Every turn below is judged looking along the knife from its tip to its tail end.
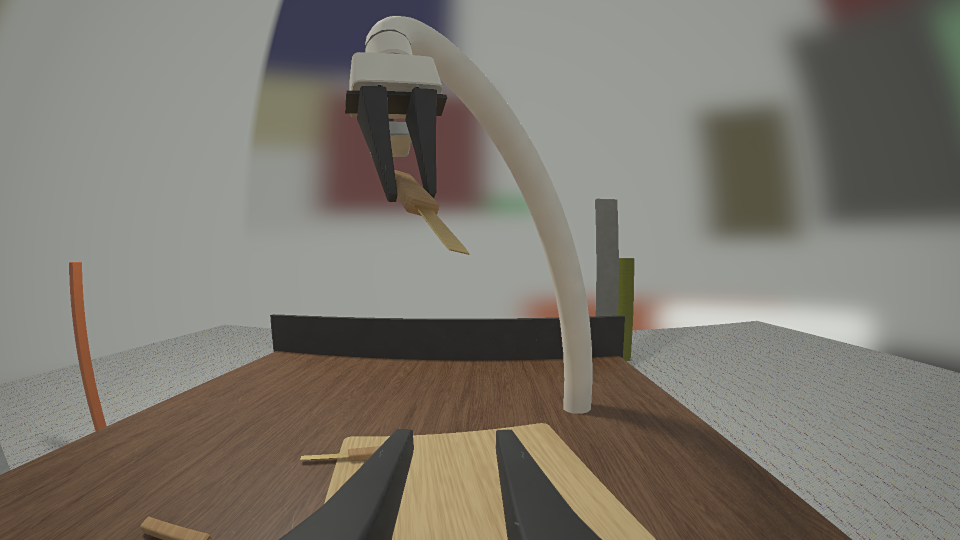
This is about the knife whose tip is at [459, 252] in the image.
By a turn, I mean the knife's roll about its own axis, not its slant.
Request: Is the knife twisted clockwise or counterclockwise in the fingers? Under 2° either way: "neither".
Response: clockwise

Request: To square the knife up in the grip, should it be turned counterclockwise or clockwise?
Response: counterclockwise
